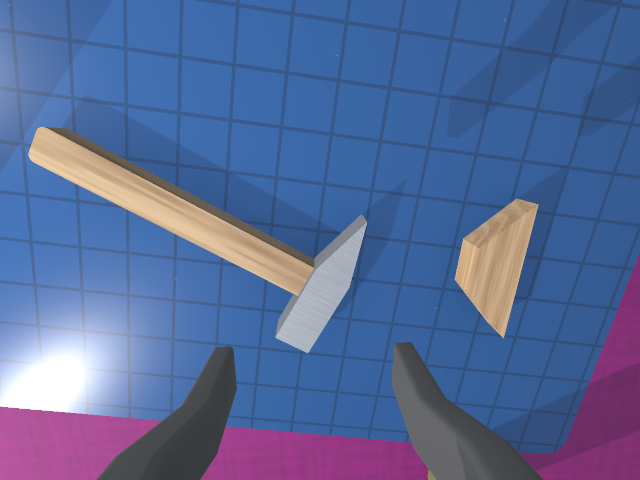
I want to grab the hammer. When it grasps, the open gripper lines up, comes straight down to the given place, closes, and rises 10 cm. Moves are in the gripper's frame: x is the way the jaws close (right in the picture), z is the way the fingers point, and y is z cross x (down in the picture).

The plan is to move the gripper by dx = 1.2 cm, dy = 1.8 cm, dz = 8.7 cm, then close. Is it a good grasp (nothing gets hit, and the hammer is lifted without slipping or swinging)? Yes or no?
No

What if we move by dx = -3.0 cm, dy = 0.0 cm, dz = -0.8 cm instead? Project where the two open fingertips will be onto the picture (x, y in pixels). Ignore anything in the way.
(141, 386) and (310, 382)

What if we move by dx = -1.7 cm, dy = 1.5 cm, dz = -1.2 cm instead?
(180, 430) and (348, 425)

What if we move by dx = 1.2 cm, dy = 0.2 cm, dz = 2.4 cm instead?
(273, 339) and (406, 335)

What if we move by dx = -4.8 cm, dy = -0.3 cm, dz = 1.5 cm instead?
(122, 341) and (267, 338)
